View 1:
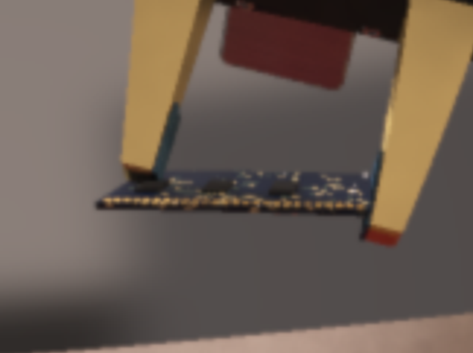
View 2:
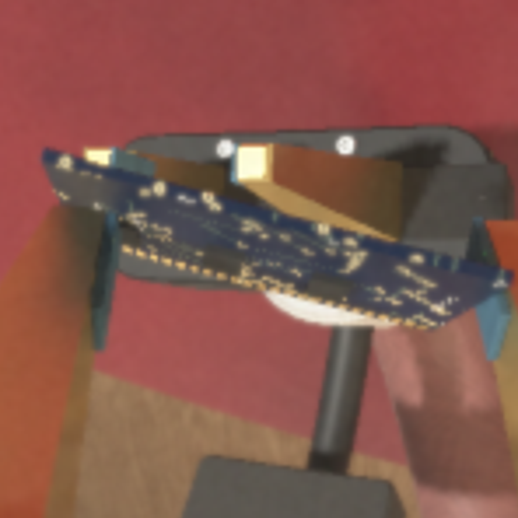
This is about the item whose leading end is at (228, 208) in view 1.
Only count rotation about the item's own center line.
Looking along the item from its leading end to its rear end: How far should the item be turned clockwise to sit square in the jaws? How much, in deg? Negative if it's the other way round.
13
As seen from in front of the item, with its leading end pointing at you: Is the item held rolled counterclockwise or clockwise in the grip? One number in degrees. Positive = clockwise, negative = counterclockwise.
-13
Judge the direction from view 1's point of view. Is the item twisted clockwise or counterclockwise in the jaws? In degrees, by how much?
counterclockwise, 13°
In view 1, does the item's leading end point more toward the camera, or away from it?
toward
